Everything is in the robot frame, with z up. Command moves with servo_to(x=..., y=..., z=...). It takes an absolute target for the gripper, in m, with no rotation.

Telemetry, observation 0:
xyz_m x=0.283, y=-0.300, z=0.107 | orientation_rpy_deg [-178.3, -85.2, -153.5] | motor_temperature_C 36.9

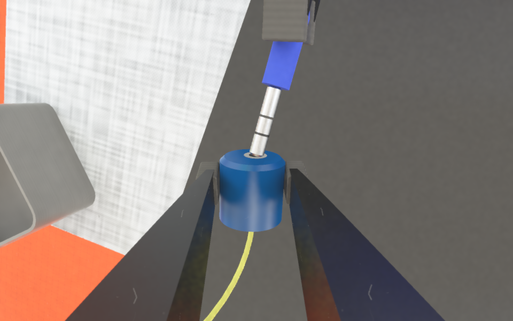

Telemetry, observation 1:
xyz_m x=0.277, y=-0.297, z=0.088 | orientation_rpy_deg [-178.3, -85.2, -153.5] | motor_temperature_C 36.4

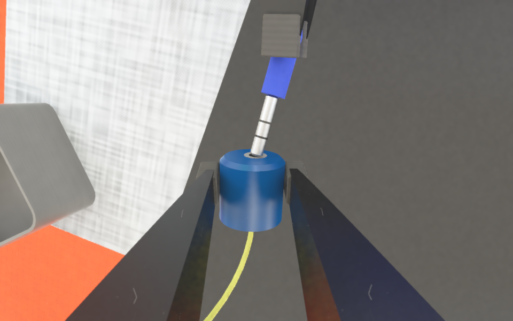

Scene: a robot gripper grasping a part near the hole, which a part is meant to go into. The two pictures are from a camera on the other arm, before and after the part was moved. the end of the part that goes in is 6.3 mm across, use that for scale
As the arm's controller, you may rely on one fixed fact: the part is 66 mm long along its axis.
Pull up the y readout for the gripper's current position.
-0.297
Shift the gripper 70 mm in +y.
servo_to(x=0.277, y=-0.227, z=0.088)
